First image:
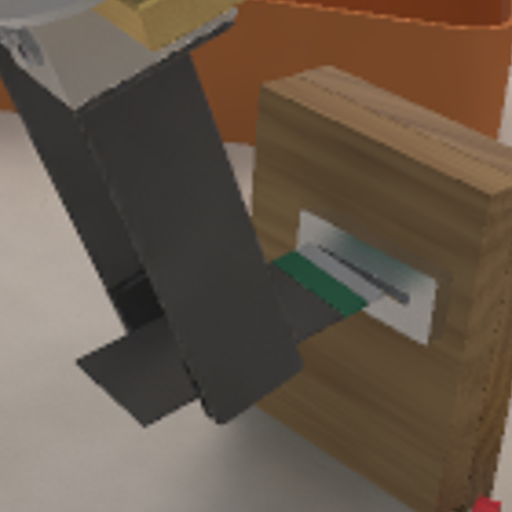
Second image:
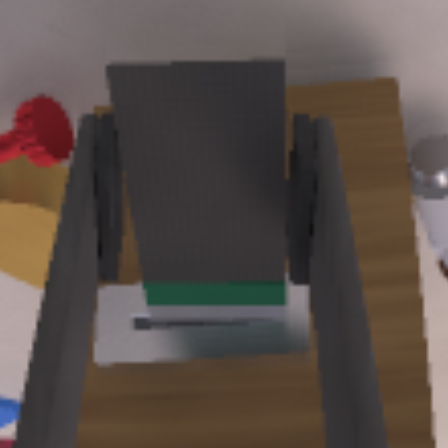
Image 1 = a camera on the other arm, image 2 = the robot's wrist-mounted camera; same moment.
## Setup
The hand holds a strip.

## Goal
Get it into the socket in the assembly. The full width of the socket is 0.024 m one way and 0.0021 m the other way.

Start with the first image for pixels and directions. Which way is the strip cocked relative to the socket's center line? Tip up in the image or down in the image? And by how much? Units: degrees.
4° up

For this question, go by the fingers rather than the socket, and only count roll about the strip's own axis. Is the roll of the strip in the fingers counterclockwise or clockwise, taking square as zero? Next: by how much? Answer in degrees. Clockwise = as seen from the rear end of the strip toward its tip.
1° clockwise

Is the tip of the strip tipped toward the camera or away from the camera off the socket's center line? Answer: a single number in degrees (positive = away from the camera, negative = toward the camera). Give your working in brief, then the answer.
If it were straight, the strip would be seen about 48° from end-on
It's seen about 60° from end-on
Its rear end leans 60 - 48 = 12° away from the camera, so its tip points toward the camera
=> -12
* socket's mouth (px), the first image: [362, 276]
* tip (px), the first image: [346, 268]
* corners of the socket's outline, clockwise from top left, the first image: [320, 247], [408, 296], [406, 305], [319, 256]
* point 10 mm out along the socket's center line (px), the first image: [327, 291]
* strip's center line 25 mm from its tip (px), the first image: [244, 322]
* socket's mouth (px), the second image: [200, 318]
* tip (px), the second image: [217, 317]
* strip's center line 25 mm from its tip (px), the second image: [209, 218]
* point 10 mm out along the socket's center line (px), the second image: [189, 292]
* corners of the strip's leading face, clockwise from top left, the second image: [149, 314], [286, 313], [286, 319], [149, 320]
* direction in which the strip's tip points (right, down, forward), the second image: [0.09, 0.67, 0.74]
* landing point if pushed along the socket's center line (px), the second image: [219, 320]
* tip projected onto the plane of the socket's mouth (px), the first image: [351, 266]

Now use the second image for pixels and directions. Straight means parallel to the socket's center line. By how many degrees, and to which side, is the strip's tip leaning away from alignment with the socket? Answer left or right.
10 degrees, left

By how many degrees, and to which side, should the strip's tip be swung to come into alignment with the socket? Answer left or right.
10 degrees, right

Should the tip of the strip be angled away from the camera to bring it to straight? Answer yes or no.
yes

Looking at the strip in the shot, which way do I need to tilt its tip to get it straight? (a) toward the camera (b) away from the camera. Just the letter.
b
